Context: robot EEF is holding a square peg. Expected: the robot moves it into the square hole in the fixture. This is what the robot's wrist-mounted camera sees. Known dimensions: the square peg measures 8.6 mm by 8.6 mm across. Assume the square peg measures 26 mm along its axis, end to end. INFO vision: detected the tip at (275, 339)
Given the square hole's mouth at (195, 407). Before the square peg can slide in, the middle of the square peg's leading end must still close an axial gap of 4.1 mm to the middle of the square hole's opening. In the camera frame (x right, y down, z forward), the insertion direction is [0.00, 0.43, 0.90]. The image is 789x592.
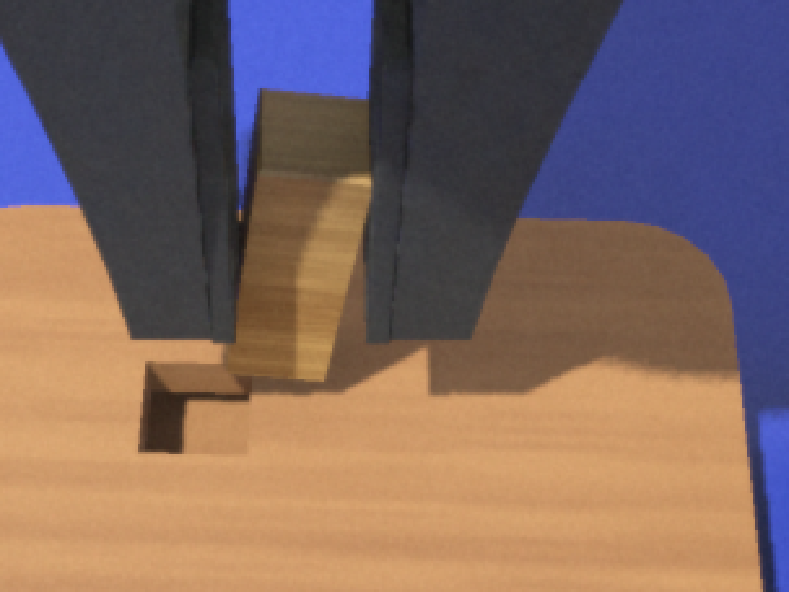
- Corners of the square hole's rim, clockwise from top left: (146, 361), (252, 364), (247, 456), (137, 452)
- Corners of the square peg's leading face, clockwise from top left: (228, 296), (322, 304), (323, 383), (226, 375)
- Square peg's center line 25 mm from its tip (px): (314, 138)
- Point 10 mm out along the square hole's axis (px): (188, 342)
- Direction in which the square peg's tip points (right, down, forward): [-0.13, 0.45, 0.89]
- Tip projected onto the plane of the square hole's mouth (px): (276, 366)
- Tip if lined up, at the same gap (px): (193, 382)

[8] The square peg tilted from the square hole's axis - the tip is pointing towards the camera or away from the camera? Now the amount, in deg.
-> 0 deg

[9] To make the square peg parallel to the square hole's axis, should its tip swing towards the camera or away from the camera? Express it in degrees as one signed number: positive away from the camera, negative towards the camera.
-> 0

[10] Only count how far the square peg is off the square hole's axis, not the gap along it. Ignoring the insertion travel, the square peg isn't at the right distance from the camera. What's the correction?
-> Bring it closer to the camera.

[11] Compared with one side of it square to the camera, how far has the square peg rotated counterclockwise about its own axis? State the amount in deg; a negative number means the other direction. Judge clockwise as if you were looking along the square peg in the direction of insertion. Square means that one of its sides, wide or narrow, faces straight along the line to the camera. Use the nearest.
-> 9

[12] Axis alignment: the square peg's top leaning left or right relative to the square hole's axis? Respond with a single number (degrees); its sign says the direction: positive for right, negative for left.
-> 8
